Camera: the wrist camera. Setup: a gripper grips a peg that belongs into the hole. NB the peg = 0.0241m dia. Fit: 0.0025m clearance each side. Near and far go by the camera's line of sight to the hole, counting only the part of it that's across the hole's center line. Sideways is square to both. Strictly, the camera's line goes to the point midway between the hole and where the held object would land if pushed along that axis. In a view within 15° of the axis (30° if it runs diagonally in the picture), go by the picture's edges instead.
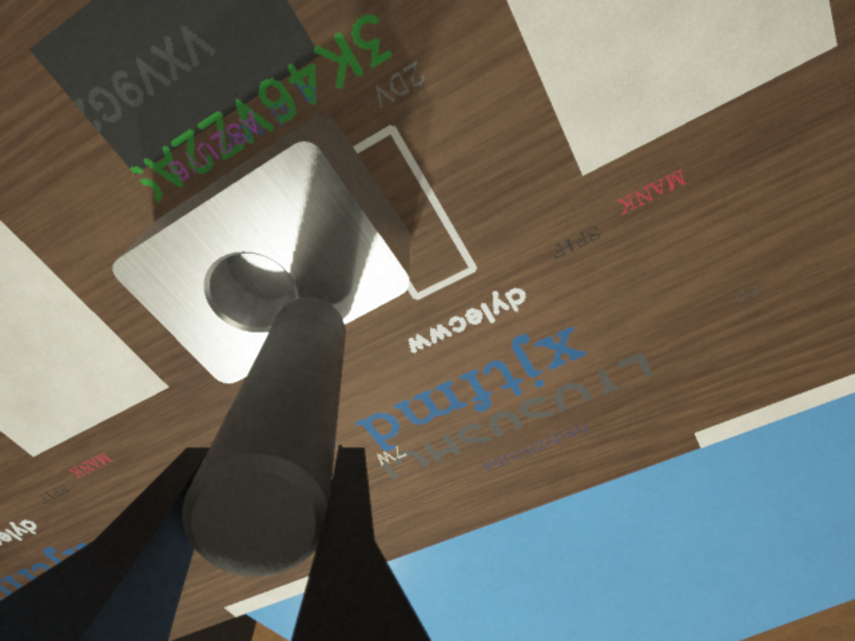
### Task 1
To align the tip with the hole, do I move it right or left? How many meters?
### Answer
left, 0.0226 m

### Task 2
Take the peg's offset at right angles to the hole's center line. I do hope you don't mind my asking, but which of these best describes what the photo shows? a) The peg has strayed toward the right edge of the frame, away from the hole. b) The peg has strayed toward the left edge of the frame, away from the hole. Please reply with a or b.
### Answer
a

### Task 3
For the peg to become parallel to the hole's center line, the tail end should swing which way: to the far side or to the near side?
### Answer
far side

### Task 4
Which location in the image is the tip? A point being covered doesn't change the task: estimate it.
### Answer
(310, 329)

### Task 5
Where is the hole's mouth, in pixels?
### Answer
(251, 294)

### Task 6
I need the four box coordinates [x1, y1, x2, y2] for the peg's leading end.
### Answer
[280, 301, 339, 357]

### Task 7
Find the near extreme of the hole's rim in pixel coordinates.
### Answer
(264, 259)

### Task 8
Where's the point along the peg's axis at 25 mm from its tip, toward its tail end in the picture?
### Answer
(303, 355)

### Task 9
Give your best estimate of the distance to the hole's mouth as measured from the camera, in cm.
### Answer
21.1 cm

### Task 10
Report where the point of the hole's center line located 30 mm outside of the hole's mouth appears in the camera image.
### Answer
(225, 343)

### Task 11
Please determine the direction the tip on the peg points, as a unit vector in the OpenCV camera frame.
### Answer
[-0.10, -0.29, 0.95]

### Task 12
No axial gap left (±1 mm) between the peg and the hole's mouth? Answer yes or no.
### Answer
no

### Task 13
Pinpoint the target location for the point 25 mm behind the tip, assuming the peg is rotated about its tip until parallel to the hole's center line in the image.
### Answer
(296, 374)

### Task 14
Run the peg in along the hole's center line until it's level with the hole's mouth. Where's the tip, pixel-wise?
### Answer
(314, 317)

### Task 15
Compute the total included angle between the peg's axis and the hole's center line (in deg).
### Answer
16 degrees
